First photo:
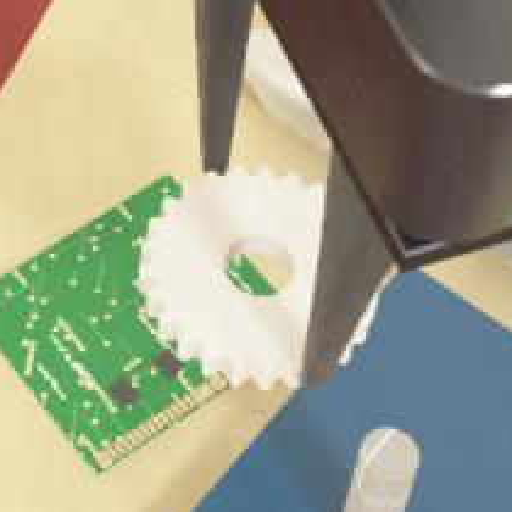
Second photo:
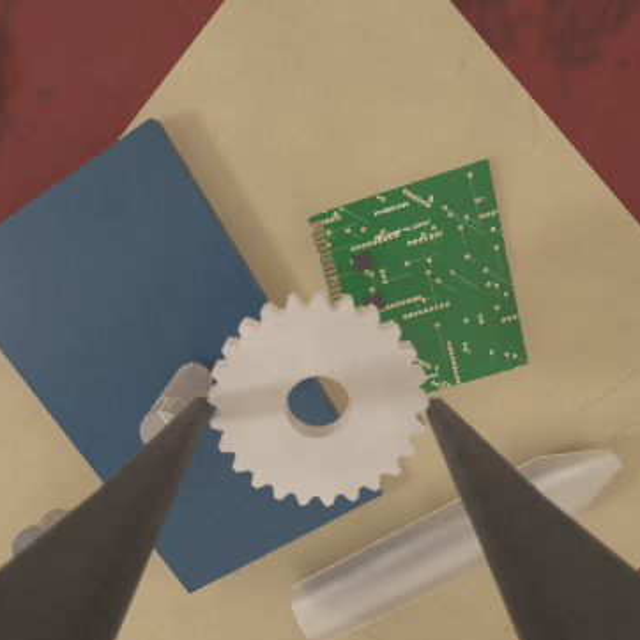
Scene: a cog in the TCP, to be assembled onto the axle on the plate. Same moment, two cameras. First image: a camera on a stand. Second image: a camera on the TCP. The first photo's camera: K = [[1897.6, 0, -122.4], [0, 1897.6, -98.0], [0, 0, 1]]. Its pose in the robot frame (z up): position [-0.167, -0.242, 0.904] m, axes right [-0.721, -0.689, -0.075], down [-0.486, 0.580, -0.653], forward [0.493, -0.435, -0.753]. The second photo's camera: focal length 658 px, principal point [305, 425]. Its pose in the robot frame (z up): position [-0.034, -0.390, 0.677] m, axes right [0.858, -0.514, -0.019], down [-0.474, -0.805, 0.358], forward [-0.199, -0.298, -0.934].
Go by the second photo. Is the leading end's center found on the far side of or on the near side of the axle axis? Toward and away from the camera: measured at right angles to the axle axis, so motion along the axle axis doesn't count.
near side

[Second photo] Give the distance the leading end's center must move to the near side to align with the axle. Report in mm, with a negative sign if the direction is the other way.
-26.9

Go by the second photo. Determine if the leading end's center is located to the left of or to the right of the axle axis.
right

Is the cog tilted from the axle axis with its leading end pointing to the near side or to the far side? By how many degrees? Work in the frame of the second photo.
0°
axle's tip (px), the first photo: [390, 454]
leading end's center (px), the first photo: [256, 283]
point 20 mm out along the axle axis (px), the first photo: [402, 412]
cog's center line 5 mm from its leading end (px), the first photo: [258, 271]
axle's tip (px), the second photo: [162, 432]
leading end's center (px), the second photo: [318, 397]
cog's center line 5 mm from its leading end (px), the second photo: [317, 403]
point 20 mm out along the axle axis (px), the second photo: [144, 463]
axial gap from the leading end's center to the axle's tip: 10.2 mm
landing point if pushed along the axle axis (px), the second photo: [318, 384]
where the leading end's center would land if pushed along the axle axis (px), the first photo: [253, 305]

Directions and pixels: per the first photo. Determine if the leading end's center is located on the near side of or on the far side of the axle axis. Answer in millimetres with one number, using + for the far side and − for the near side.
26.5
